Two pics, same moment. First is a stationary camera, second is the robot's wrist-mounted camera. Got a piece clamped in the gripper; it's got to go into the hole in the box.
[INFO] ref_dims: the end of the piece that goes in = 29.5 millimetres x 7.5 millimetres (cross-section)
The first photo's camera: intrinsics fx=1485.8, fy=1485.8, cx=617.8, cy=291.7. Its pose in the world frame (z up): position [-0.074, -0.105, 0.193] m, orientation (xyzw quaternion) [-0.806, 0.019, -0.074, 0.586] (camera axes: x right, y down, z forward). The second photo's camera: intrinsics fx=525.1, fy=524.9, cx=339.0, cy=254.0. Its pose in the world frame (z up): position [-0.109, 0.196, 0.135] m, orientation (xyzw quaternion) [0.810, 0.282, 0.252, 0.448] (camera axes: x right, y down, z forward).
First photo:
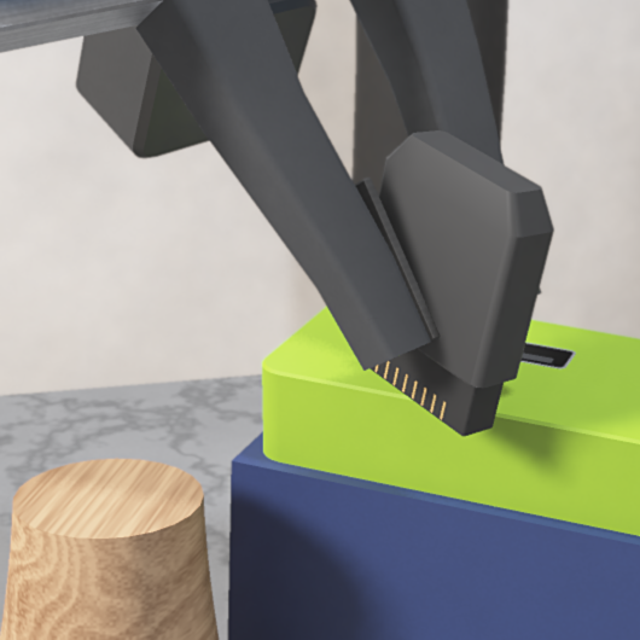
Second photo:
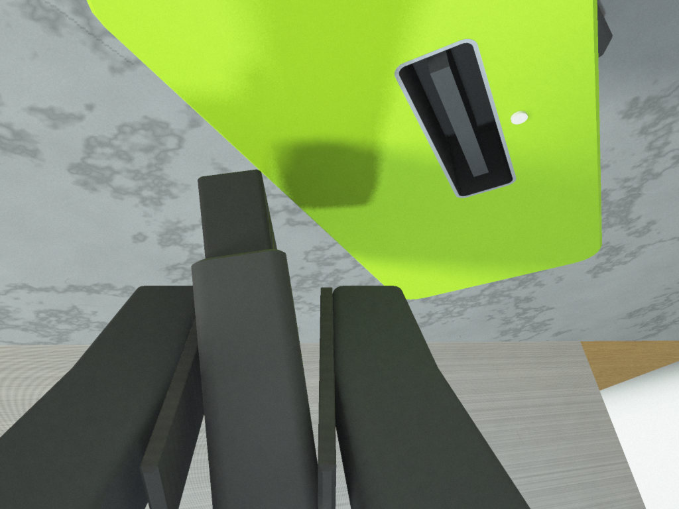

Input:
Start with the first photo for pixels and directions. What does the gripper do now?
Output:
Tilt the piece's tail end 10° to the left and 2° away from the viewer, pivoting on its tip. Turn it 27° anticlockwise, as seen from its tail end. Shift the piece 13.3 mm to the right and 29.4 mm away from the viewer. Then guide it straight in.
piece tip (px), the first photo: x=423, y=393
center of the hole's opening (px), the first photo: x=496, y=347
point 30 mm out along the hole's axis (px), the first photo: x=502, y=204
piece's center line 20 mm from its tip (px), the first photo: x=445, y=294
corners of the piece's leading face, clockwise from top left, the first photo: x=354, y=359, x=386, y=351, x=493, y=428, x=463, y=438
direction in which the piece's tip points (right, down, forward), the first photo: [-0.25, 0.89, 0.39]
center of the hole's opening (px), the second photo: x=464, y=134
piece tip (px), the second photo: x=244, y=219
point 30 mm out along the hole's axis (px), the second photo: x=516, y=360
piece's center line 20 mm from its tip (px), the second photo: x=261, y=358
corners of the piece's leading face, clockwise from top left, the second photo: x=196, y=176, x=260, y=167, x=277, y=248, x=233, y=255
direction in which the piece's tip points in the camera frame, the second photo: [-0.17, -0.94, 0.30]
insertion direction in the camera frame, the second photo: [-0.08, -0.89, 0.44]
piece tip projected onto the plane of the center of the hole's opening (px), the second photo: x=244, y=195
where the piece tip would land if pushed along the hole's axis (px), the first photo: x=422, y=413

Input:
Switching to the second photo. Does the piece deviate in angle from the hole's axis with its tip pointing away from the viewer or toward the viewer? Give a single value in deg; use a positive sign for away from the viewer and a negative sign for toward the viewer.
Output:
-9

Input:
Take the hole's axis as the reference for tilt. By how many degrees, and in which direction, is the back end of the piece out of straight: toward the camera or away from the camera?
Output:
9°, away from the camera

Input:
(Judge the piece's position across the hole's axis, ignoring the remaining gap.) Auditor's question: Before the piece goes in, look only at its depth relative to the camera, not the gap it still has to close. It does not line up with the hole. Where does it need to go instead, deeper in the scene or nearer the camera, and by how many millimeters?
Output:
Nearer the camera, 8.7 mm

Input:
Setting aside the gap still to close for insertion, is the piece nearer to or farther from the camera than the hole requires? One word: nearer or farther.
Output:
farther
